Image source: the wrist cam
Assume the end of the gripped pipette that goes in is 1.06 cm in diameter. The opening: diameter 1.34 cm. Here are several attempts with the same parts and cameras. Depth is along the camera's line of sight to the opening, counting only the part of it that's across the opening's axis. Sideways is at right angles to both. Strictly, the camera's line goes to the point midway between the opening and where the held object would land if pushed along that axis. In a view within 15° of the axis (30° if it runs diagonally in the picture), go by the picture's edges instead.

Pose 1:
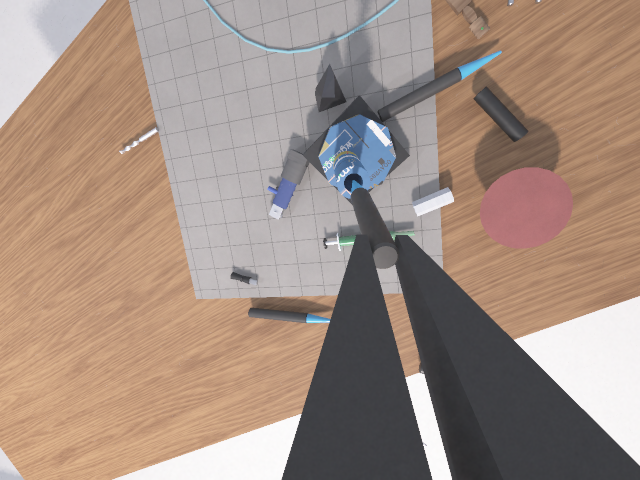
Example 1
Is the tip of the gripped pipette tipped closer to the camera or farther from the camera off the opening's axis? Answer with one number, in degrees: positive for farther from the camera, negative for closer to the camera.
0
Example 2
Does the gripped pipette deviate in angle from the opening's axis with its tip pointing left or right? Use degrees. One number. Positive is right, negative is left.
0
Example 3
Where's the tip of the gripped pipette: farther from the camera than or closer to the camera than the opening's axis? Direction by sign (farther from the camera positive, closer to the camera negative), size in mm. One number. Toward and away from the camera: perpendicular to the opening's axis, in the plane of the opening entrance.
-1

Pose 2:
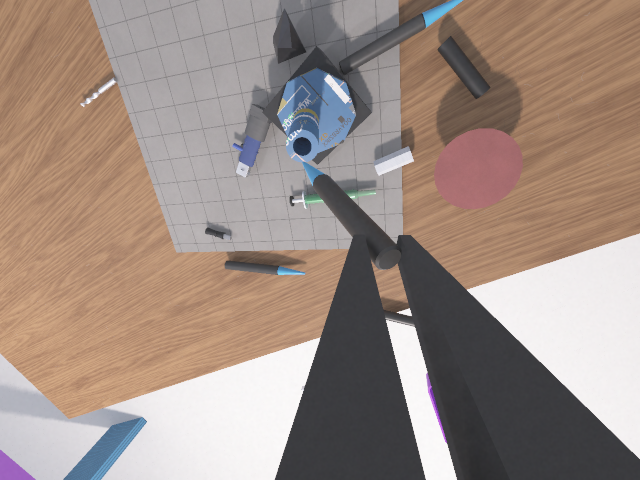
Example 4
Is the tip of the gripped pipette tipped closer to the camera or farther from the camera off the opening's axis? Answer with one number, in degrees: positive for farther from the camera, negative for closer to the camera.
5
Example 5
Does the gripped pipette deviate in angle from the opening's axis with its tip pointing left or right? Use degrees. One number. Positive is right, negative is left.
-20
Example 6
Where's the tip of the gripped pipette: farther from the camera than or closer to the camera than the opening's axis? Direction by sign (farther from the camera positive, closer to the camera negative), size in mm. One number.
2

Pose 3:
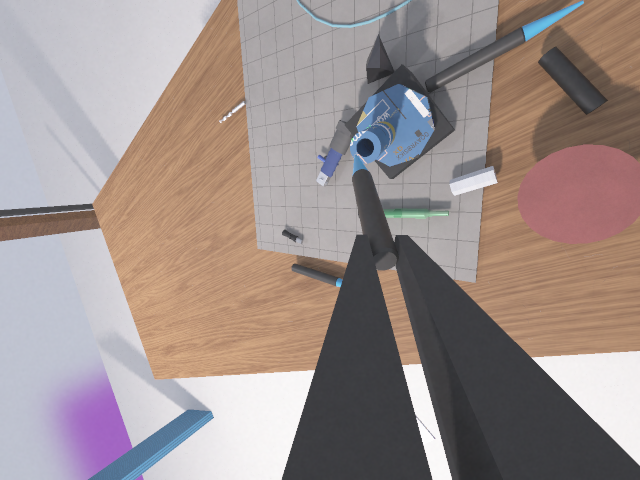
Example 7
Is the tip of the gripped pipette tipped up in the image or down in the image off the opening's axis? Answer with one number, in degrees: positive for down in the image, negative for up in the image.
-8
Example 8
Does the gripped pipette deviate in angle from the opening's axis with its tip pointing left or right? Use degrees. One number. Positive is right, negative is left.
-22
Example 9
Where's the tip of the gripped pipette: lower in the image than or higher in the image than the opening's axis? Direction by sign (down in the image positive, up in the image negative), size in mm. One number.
1

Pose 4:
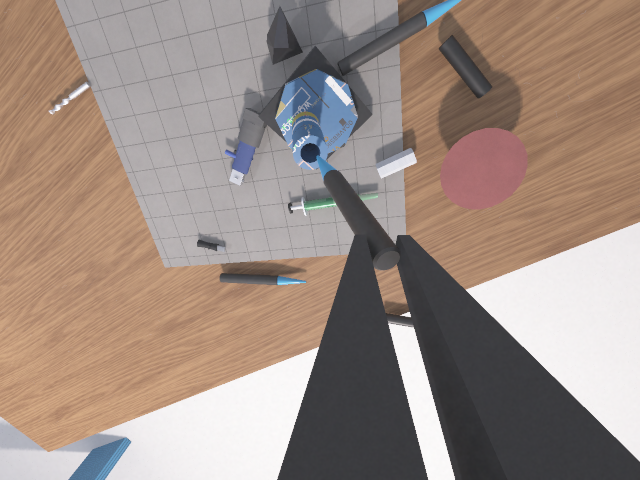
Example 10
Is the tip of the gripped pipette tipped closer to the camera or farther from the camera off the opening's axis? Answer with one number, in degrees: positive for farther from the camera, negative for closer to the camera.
-2
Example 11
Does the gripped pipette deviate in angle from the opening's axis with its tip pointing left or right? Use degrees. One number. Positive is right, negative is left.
-9
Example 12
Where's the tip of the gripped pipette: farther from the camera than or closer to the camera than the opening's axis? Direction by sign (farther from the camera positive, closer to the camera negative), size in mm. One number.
1

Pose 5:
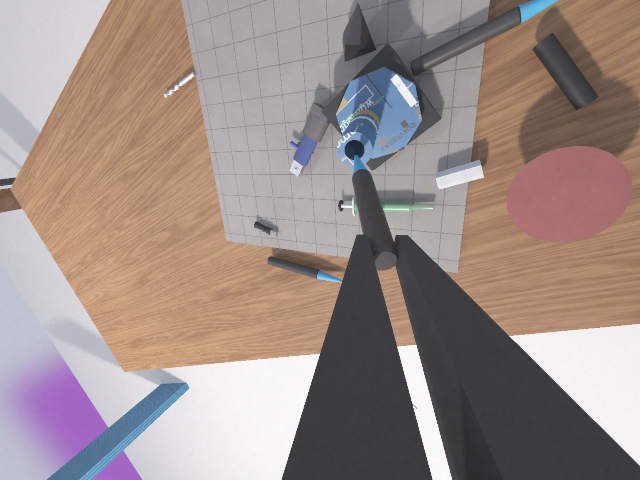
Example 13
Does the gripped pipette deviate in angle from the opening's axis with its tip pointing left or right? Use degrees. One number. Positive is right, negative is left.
-13
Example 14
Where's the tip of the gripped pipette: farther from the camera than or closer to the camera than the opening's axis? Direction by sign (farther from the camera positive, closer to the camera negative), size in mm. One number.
3

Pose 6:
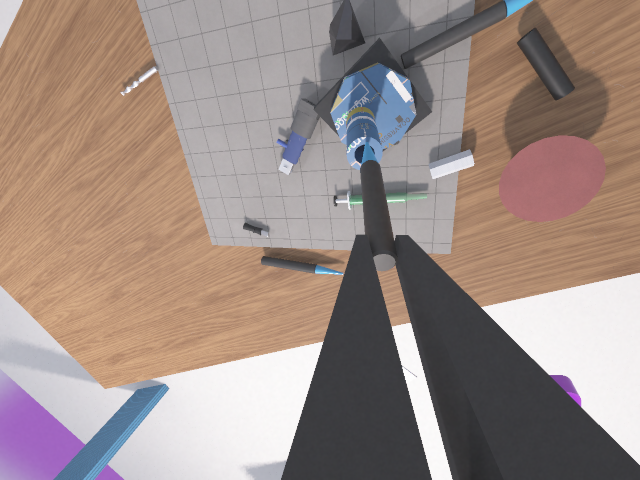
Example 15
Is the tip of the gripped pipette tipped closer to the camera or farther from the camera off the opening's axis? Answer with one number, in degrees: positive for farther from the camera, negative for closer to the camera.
-1
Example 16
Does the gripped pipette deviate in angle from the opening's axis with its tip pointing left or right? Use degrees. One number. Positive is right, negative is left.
0
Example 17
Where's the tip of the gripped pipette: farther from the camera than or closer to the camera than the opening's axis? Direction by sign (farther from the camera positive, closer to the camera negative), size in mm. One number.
-7

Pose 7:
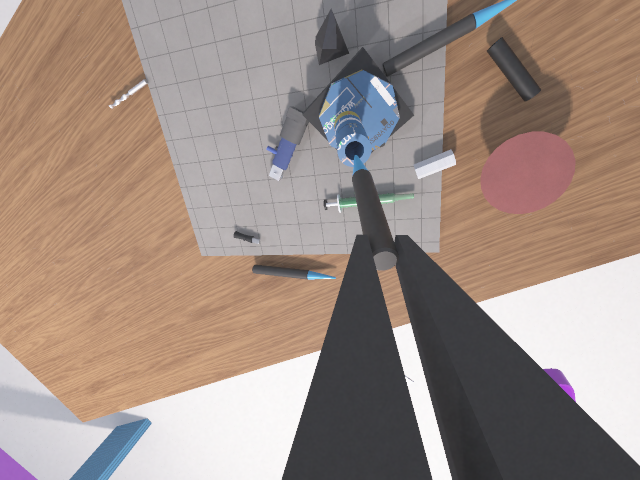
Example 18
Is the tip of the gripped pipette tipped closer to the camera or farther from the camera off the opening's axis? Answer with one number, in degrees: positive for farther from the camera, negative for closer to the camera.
0
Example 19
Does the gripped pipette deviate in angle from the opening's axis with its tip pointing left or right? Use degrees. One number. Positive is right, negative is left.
0
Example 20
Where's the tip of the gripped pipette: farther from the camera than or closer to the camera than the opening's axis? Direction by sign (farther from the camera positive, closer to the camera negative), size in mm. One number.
0

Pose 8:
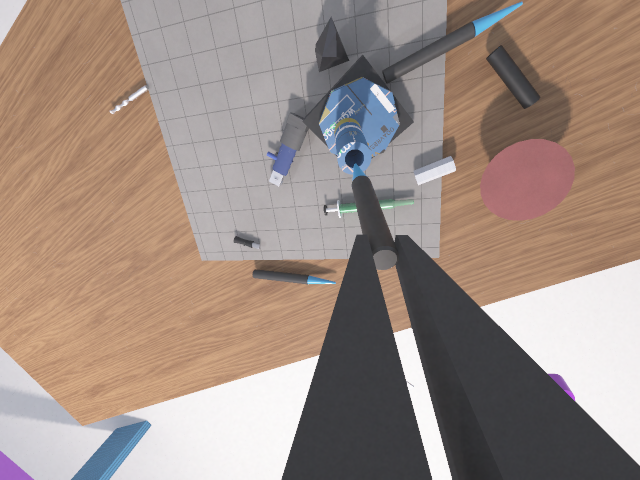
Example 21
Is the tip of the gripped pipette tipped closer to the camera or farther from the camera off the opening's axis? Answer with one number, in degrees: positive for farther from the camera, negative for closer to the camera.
3
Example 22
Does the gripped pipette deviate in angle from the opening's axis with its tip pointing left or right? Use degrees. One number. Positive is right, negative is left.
-1
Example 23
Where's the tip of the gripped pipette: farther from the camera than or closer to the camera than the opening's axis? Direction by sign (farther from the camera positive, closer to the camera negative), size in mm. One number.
1
